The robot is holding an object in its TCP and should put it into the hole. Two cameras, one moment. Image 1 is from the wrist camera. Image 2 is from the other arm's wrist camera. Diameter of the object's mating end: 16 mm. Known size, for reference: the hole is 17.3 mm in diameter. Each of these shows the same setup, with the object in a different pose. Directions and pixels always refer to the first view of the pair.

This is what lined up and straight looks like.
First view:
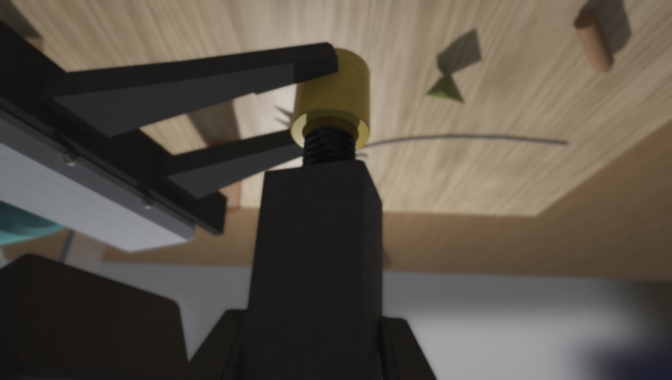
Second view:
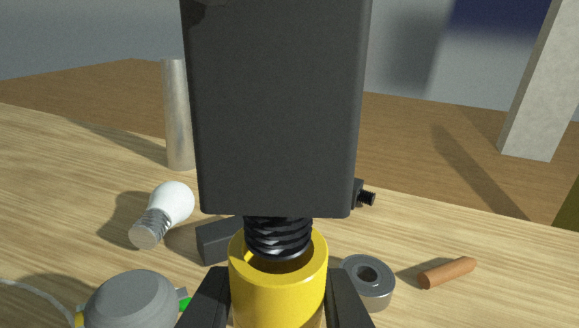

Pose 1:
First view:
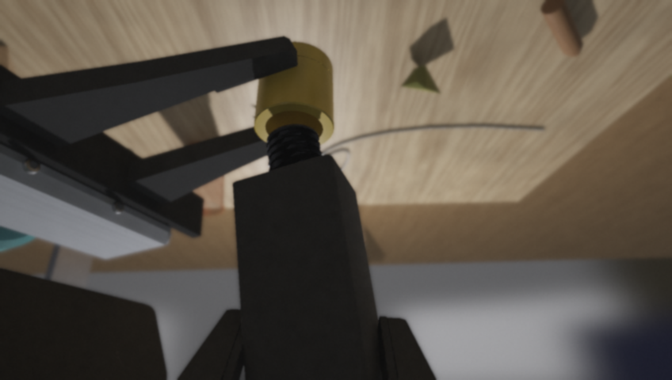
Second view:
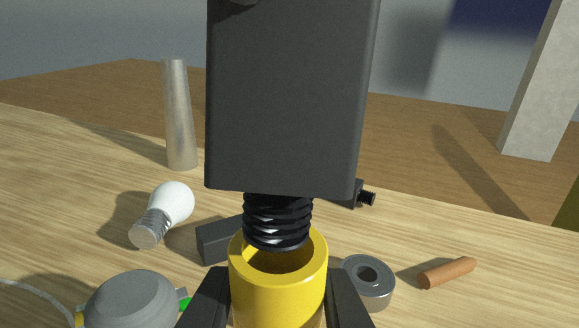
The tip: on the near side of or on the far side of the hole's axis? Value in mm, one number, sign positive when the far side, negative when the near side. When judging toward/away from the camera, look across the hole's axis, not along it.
0

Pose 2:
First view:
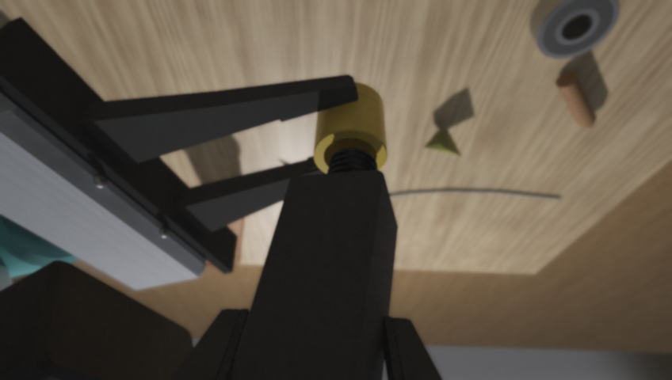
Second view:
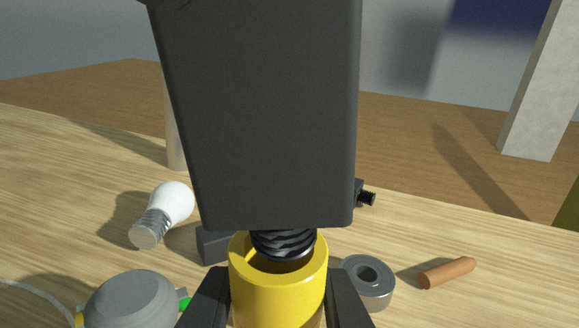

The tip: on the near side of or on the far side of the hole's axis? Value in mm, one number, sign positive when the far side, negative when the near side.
1

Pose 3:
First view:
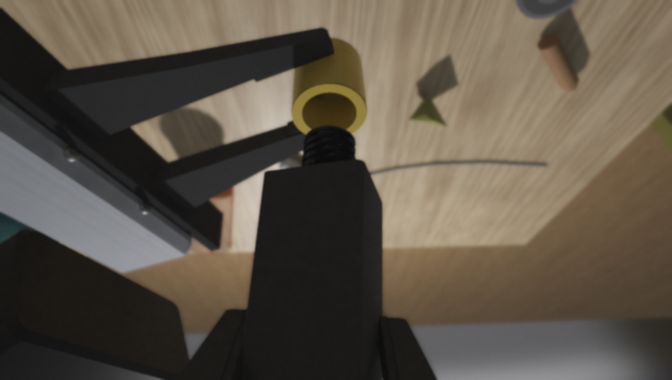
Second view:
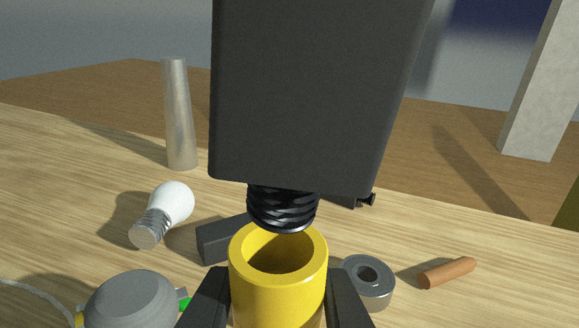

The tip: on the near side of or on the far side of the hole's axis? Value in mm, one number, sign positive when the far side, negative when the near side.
1

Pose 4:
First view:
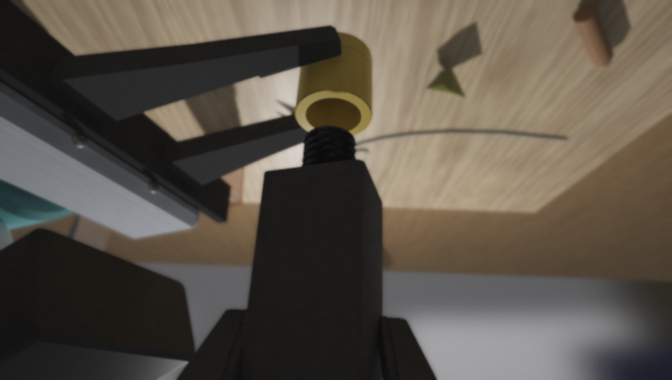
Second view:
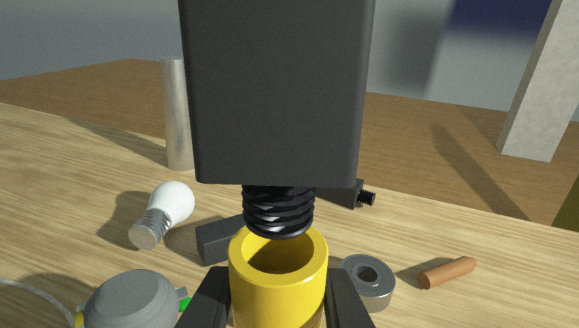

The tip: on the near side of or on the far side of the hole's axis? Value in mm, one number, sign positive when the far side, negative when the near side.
0
